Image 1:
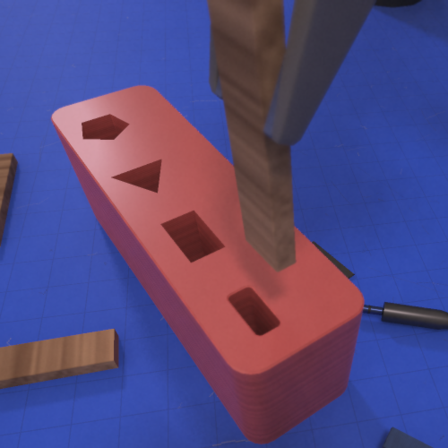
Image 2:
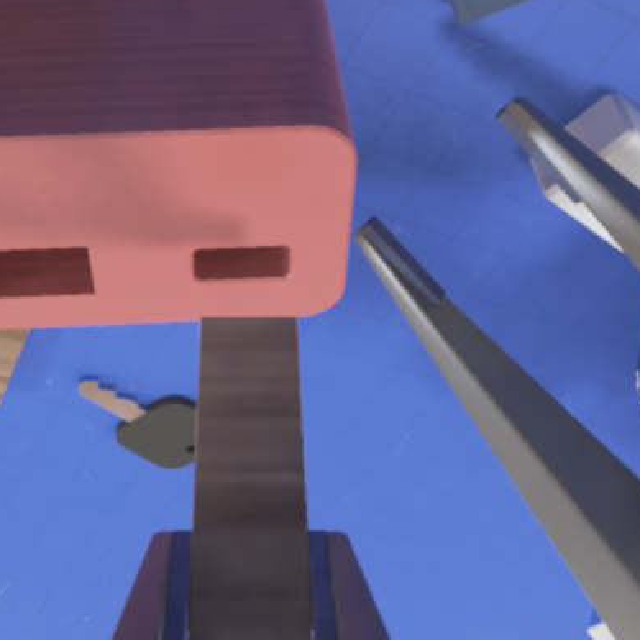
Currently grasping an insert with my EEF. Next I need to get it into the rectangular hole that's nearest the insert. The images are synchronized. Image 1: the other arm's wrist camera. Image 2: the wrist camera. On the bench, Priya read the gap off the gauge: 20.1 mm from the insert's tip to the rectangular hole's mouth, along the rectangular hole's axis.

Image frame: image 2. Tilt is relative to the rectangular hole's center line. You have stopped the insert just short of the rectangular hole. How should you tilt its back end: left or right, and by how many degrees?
Right, 3°
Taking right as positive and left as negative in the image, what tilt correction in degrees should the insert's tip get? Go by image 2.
-3°
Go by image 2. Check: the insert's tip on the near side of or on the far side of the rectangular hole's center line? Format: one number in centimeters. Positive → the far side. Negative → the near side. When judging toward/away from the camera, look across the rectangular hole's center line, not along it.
-0.66
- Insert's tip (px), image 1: (270, 250)
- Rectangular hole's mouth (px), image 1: (253, 309)
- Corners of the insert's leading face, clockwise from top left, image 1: (244, 239), (263, 230), (296, 262), (277, 272)
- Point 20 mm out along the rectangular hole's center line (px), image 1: (248, 261)
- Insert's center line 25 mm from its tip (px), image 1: (260, 164)
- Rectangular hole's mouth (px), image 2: (242, 265)
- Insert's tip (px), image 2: (248, 328)
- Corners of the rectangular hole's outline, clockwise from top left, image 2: (191, 250), (291, 246), (290, 278), (193, 282)
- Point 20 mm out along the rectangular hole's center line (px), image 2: (248, 354)
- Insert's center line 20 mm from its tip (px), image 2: (249, 437)
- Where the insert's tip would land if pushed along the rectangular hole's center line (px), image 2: (242, 238)
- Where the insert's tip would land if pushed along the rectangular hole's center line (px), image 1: (273, 299)
